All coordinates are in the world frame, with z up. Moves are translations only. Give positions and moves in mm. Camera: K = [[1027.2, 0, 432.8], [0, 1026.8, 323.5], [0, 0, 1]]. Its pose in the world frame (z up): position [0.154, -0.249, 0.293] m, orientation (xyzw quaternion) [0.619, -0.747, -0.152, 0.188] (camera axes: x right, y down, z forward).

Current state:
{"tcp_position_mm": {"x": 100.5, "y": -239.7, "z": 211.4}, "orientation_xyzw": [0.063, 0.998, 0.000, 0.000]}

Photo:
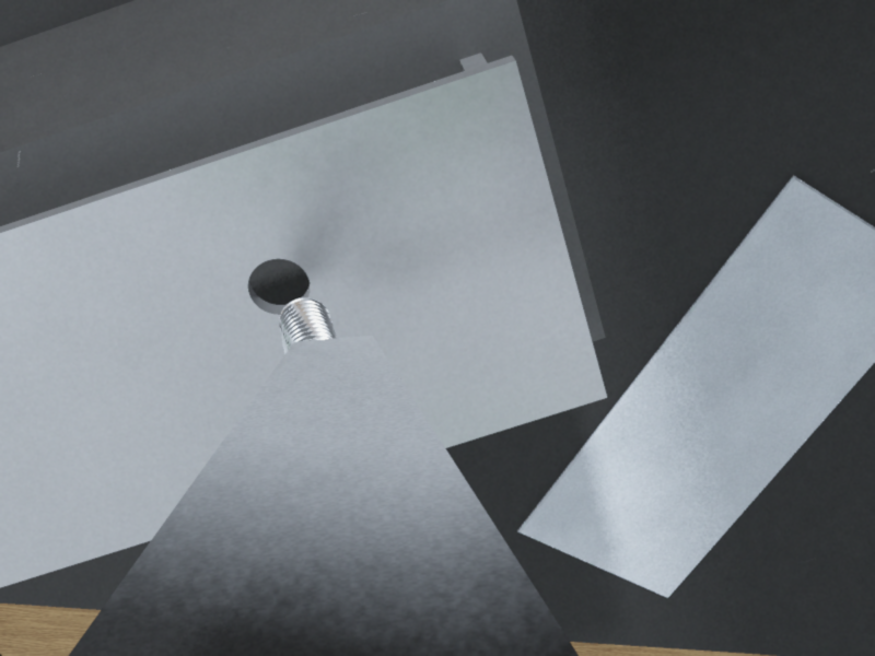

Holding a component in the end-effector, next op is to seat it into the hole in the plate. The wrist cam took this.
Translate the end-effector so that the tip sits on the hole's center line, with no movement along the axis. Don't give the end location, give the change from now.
{"x": 0.9, "y": 3.0, "z": 0.0}
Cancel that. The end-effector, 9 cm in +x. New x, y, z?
{"x": 190.5, "y": -239.7, "z": 211.4}
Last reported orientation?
[0.063, 0.998, 0.000, 0.000]
